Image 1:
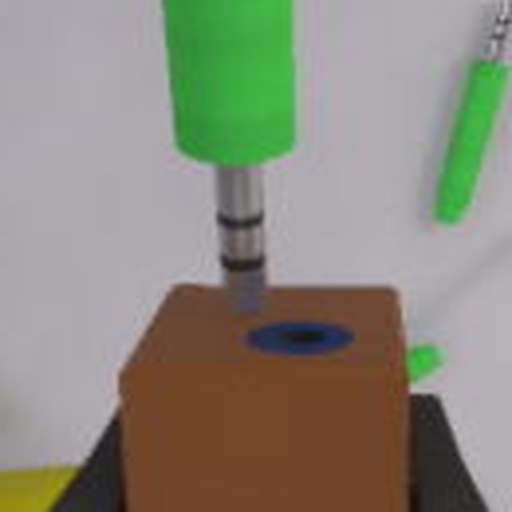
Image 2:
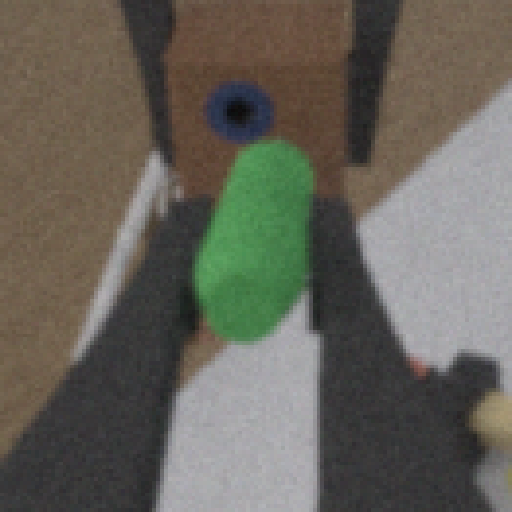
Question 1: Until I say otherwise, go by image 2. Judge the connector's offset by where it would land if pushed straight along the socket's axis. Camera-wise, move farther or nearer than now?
Nearer

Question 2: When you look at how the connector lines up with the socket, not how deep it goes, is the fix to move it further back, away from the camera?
No

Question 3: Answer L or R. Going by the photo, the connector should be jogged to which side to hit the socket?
L

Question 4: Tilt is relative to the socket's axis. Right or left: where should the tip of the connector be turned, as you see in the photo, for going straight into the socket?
left

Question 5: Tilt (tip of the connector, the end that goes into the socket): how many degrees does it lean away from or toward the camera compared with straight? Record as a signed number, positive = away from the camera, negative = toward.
15.7°
